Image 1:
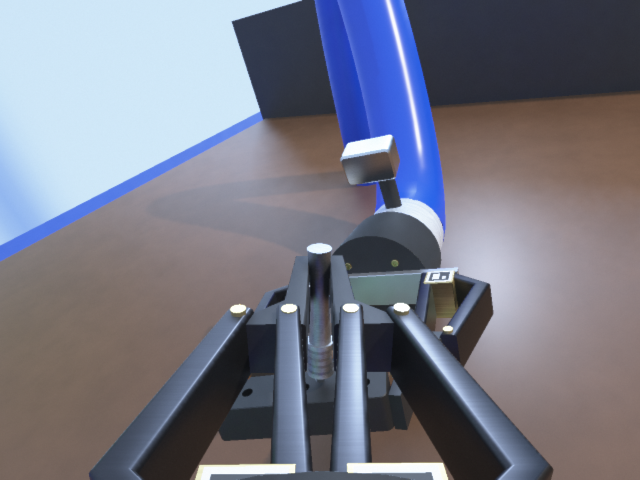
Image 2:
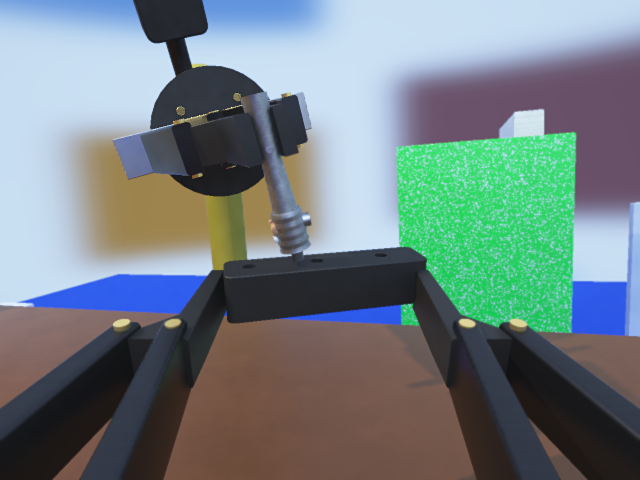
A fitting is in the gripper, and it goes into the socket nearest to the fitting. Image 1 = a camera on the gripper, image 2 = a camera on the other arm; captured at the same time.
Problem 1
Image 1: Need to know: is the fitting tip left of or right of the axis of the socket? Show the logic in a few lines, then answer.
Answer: Tip at (320, 379), socket at (303, 387)
Gap along the axis ≈ 1.8 mm
Pushed straight in, it lands at (321, 382)
Its miss has a component of 18.2 px right
Scale that way ≈ 2.28 px/mm
Offset = 18.2 / 2.28 = 8.0 mm
Final answer: right
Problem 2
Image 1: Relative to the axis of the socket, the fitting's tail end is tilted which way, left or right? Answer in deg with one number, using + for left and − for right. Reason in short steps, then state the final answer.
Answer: Tip at (320, 379)
50 mm back along its center line: (319, 277)
If it were straight, that would be at (291, 280)
The difference has a component of 27.9 px right
At about 2.52 px/mm, that's 27.9 / 2.52 = 11.1 mm
Its tail end leans asin(11.1 / 50) = 13° that way, so its tip points left
Final answer: -13
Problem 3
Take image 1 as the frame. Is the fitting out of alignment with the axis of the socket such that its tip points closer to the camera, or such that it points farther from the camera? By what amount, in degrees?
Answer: 3° farther
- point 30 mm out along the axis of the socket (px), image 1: (286, 331)
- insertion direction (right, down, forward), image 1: [0.23, 0.90, 0.36]
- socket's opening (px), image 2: (316, 260)
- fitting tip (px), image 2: (298, 259)
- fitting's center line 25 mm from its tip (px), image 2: (282, 199)
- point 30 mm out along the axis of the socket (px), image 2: (315, 186)
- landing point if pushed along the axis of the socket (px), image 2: (299, 264)
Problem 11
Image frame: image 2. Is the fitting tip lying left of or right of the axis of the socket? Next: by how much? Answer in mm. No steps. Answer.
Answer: 7.2 mm left
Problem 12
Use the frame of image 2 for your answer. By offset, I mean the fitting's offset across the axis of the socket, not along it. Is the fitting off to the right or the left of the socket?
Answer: It's off to the left.
